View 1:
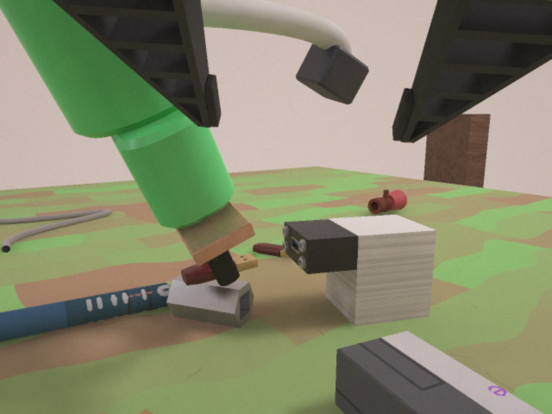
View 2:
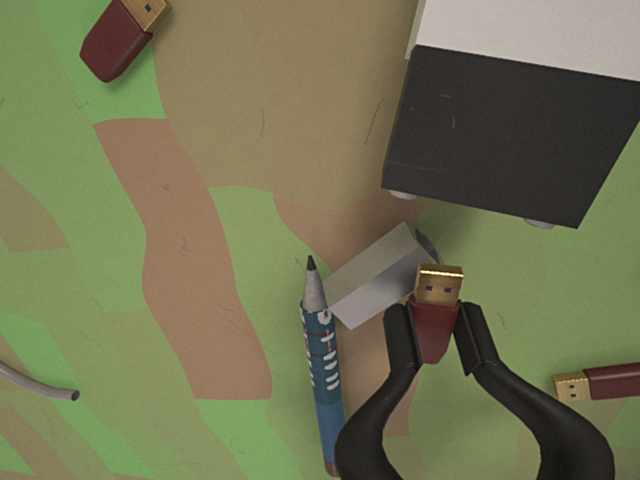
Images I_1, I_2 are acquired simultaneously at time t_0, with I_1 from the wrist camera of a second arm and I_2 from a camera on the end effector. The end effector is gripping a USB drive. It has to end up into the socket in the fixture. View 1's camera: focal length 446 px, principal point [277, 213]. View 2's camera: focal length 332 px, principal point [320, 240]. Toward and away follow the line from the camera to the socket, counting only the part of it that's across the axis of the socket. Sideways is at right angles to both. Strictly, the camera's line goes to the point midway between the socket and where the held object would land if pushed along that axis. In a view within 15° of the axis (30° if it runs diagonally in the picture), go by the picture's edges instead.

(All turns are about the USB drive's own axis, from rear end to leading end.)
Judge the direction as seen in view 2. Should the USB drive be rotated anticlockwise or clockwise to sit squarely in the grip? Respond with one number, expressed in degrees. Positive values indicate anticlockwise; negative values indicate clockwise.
+12
